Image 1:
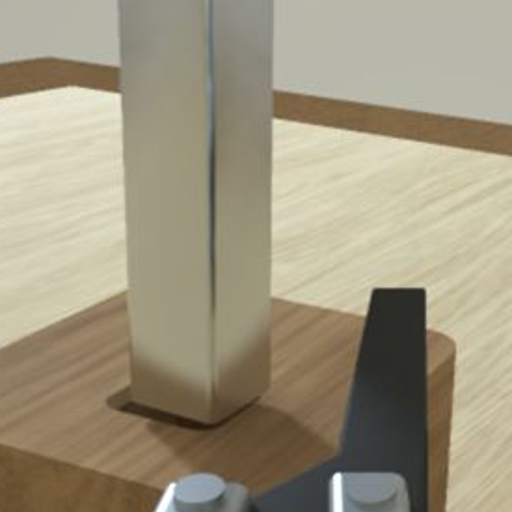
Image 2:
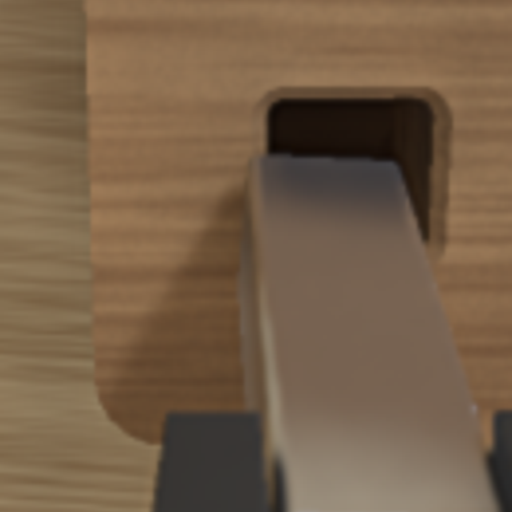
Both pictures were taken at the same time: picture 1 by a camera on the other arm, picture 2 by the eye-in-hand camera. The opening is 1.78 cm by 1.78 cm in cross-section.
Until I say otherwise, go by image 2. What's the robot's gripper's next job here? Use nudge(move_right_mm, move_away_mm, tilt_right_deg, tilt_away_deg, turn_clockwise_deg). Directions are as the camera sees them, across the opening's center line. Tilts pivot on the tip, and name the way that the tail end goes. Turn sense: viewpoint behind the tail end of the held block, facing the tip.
nudge(4.2, -3.6, 0, 0, -3)

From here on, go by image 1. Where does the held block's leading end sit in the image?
(202, 394)

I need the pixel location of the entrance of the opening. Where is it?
(190, 394)

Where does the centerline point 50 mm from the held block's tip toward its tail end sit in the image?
(198, 72)

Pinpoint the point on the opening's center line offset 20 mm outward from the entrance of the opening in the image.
(188, 276)

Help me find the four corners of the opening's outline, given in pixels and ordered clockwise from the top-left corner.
(110, 403), (175, 364), (266, 385), (206, 427)

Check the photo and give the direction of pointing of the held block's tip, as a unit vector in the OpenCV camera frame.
[-0.05, 0.94, 0.33]

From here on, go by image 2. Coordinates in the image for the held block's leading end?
(318, 231)

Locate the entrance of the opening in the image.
(349, 183)

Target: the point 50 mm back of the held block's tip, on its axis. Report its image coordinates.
(353, 429)

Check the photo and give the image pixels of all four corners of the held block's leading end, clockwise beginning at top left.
(246, 154), (401, 161), (387, 306), (237, 299)

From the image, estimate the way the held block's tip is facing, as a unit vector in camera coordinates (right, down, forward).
[0.00, -0.40, 0.91]

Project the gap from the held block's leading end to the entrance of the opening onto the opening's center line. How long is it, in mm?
2.3 mm

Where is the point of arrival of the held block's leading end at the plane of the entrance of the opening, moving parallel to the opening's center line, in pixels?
(317, 224)

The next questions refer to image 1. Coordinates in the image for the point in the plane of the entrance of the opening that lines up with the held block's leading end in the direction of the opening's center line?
(202, 407)

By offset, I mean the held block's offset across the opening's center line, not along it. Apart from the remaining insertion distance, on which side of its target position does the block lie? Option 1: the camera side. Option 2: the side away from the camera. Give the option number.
1
